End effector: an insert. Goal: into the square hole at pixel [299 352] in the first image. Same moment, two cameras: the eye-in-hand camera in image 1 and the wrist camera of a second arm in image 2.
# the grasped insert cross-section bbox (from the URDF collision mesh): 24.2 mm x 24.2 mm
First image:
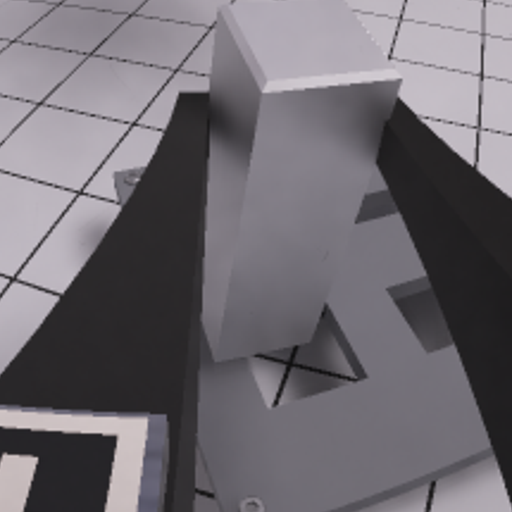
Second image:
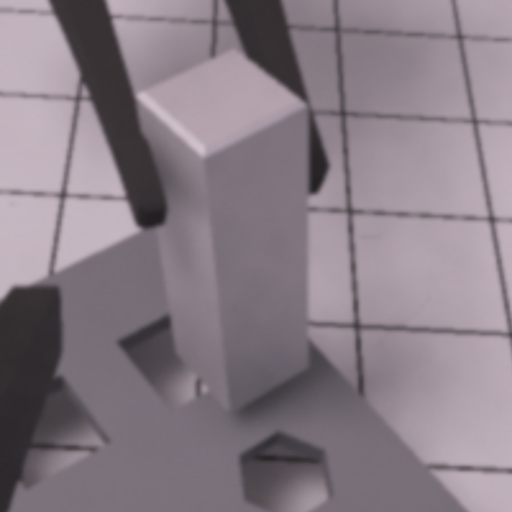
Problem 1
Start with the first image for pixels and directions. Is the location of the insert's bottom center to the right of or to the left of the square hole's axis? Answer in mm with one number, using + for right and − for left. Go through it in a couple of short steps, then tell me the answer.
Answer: Bottom at (248, 314), square hole at (299, 352)
Gap along the axis ≈ 3.7 mm
Pushed straight in, it lands at (247, 323)
Its miss has a component of 54.0 px left
Scale that way ≈ 4.02 px/mm
Offset = 54.0 / 4.02 = 13.4 mm
Answer: -13.4
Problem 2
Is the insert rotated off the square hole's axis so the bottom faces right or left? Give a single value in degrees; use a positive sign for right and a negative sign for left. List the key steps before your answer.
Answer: Bottom at (248, 314)
50 mm back along its center line: (279, 175)
If it were straight, that would be at (253, 156)
The difference has a component of 27.1 px right
At about 5.03 px/mm, that's 27.1 / 5.03 = 5.4 mm
Its tail end leans asin(5.4 / 50) = 6° that way, so its bottom points left
Answer: -6
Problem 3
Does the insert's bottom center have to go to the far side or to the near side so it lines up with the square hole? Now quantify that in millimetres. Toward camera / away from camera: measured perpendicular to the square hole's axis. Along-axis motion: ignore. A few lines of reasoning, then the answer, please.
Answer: The first image: bottom at (248, 314), square hole at (299, 352)
The second image: bottom at (242, 363), square hole at (184, 353)
Let g be the gap along the axis, d the offset away from the first image's camera, and s the offset to the right in the first image
s ≈ -13.4 mm
In the first image it looks 7.9 mm out along the axis: 0.59 g + 0.8 d + 0.05 s = 7.9
In the second image it looks -1.8 mm out along the axis: 0.57 g - 0.8 d - 0.18 s = -1.8
Solving: g = 3.8 mm, d = 7.9 mm
Answer: 7.9 mm to the near side
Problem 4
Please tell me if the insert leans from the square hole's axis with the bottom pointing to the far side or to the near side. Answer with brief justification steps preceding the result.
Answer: Bottom at (248, 314)
50 mm back along its center line: (279, 175)
If it were straight, that would be at (253, 156)
The difference has a component of 15.1 px to the near side
At about 3.14 px/mm, that's 15.1 / 3.14 = 4.8 mm
Its tail end leans asin(4.8 / 50) = 6° that way, so its bottom points to the far side
Answer: Far side
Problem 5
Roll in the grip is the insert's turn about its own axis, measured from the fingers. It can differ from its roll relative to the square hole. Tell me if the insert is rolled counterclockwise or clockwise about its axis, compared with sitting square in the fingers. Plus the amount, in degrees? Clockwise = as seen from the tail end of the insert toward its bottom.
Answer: 16 degrees counterclockwise
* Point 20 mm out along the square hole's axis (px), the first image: (306, 300)
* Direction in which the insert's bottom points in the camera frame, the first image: [-0.10, 0.75, 0.66]
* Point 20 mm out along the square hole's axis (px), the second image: (186, 306)
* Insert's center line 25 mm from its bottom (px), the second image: (236, 297)
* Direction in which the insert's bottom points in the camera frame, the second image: [0.08, 0.65, 0.76]
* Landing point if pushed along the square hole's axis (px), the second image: (241, 371)
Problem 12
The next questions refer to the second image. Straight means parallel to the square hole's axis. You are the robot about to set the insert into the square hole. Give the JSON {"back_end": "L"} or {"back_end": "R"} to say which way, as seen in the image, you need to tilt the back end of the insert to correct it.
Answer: {"back_end": "R"}
